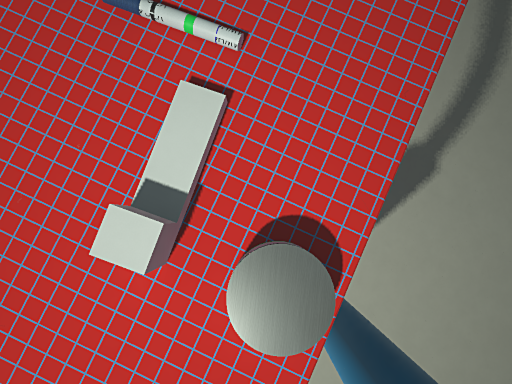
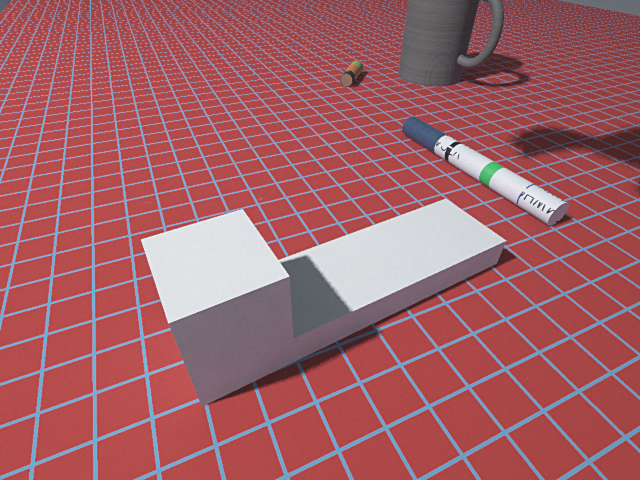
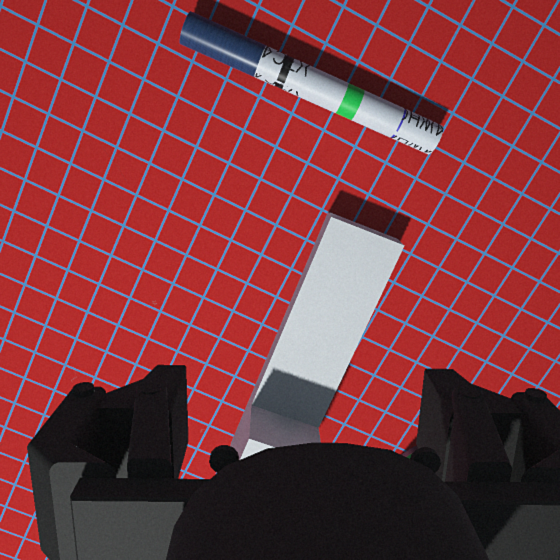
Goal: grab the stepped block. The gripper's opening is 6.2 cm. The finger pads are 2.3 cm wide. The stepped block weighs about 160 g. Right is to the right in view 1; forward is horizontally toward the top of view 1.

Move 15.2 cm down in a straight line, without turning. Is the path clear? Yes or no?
Yes
